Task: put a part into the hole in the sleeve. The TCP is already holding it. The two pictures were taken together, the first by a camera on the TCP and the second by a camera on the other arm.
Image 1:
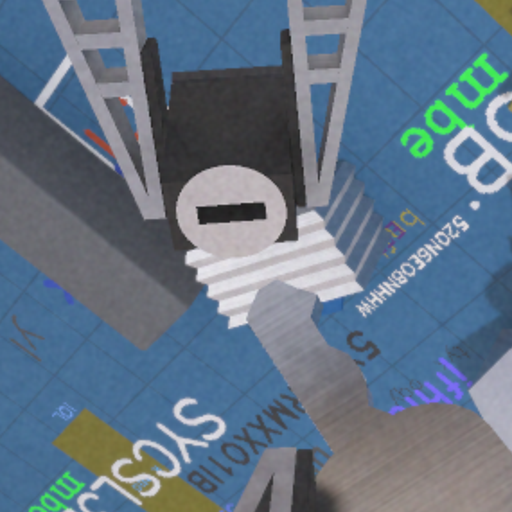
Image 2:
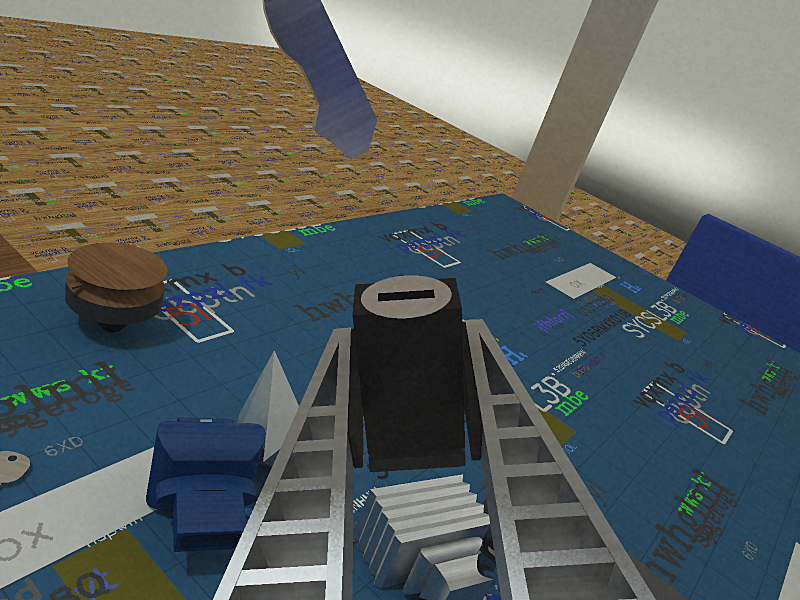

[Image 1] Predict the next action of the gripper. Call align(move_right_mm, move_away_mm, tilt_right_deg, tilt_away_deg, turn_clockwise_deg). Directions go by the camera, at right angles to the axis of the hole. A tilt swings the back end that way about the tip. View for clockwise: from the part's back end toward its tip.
align(-4.6, 5.2, -22, 0, 17)
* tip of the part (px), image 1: (270, 290)
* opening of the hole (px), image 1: (231, 213)
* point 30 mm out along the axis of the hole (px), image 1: (230, 358)
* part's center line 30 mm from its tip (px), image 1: (390, 462)
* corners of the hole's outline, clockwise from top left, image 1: (195, 206), (264, 201), (267, 219), (199, 224)
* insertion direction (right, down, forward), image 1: [-0.13, -0.66, 0.74]
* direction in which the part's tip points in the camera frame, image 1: [-0.48, -0.61, 0.63]
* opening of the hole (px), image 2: (406, 295)
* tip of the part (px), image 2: (358, 154)
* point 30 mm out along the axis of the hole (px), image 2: (393, 100)
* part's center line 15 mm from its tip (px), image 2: (304, 45)
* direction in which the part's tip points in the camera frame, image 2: [0.42, 0.82, 0.39]
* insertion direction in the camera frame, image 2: [0.06, 0.88, 0.47]
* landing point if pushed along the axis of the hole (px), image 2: (373, 312)
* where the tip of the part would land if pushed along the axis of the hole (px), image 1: (266, 179)
